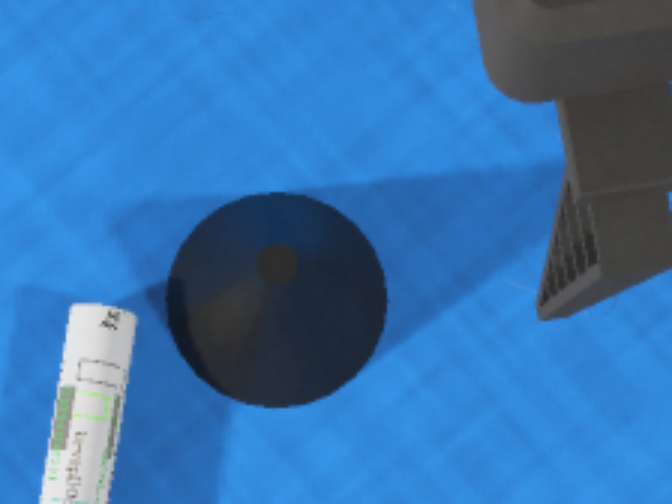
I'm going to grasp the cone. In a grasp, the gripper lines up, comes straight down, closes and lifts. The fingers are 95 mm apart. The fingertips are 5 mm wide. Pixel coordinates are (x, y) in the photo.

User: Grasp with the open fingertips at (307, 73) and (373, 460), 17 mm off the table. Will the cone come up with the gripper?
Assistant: No
